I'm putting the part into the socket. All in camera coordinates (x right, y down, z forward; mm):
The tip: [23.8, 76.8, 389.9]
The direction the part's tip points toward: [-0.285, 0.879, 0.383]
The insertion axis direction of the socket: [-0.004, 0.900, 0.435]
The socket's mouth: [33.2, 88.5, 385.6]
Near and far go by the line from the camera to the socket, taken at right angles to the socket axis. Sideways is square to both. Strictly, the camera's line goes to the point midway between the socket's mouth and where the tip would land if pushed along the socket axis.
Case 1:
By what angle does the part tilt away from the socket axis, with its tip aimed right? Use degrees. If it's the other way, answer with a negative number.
-16
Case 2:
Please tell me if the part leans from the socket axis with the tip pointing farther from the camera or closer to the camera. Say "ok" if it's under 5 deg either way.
ok
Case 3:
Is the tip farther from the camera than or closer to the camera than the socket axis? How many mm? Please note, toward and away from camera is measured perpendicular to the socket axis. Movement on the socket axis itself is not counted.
8.0 mm farther
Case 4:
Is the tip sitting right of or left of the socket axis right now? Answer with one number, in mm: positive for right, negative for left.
-10.2
